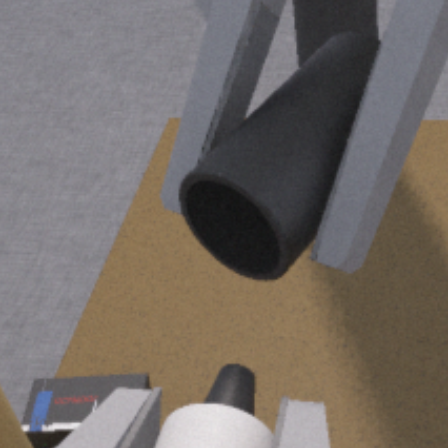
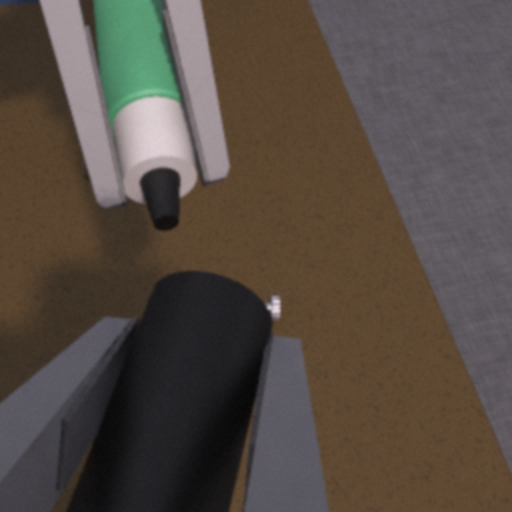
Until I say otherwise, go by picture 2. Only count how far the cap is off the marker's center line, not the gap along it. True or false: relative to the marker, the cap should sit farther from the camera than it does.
True
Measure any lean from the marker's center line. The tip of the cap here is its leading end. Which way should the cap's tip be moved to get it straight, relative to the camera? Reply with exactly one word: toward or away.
toward
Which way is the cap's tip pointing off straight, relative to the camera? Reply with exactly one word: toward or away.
away
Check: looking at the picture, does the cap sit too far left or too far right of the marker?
Too far right
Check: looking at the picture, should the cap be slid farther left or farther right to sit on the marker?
Farther left
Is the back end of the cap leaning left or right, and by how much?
Left, 25°
